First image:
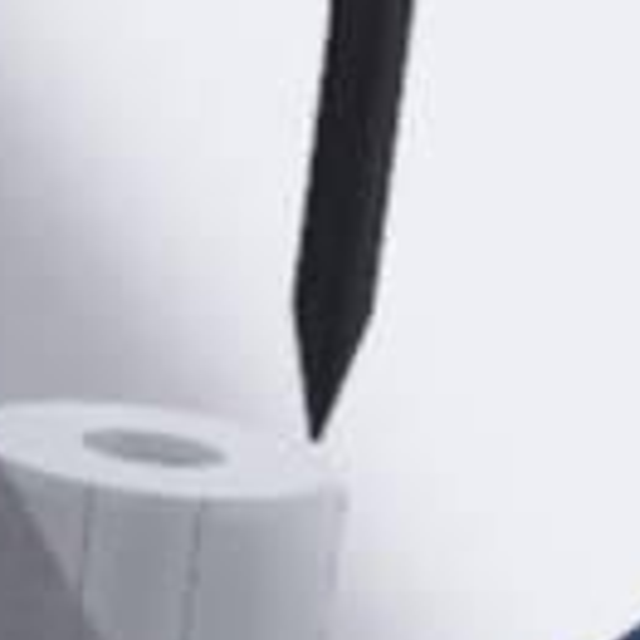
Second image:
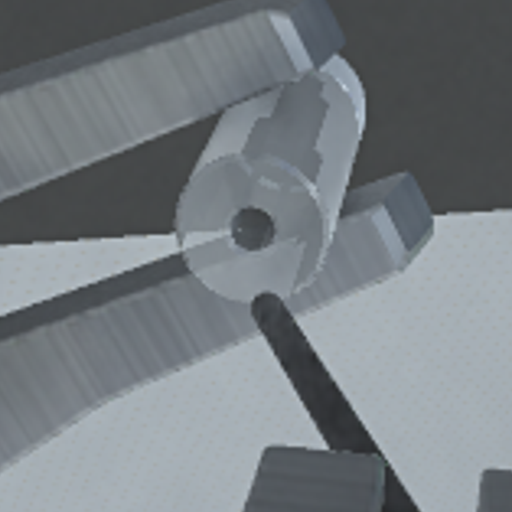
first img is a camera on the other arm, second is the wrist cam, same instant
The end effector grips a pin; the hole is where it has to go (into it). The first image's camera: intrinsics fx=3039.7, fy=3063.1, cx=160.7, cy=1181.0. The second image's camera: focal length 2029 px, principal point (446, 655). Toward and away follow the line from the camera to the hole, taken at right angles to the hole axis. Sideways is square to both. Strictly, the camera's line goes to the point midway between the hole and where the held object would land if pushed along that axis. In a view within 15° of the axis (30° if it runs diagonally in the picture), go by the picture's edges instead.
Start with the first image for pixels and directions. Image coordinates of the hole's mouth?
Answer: (152, 448)
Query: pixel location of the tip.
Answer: (314, 442)
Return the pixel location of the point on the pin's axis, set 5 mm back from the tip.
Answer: (341, 240)
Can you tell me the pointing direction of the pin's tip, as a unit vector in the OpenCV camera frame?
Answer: [-0.13, 0.98, 0.17]
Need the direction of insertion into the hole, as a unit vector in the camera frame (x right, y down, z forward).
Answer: [-0.12, 0.89, 0.44]
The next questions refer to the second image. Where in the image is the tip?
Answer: (260, 297)
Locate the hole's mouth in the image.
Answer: (251, 231)
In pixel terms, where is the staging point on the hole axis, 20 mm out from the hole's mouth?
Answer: (209, 337)
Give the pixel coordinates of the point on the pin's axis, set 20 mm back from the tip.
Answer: (305, 370)
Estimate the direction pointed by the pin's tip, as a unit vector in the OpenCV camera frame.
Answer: [-0.21, -0.37, 0.90]
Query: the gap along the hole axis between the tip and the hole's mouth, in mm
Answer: 1
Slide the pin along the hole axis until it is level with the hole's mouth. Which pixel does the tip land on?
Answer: (262, 293)
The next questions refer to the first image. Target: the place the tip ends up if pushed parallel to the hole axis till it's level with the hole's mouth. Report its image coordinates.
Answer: (309, 481)
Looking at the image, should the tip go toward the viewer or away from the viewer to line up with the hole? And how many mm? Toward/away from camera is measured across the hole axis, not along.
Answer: 1 mm away
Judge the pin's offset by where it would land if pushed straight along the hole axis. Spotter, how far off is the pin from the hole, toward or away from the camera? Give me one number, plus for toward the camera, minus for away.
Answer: +1 mm
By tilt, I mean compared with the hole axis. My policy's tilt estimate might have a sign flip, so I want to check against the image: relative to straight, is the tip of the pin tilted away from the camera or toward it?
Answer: The tip is tilted toward the camera.
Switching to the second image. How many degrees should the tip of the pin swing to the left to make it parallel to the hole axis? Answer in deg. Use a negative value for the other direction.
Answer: -11
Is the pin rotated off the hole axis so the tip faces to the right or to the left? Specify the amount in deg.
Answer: 11° left
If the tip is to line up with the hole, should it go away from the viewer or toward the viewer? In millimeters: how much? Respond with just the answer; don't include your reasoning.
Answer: 4 mm toward
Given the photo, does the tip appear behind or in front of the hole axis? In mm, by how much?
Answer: 4 mm behind
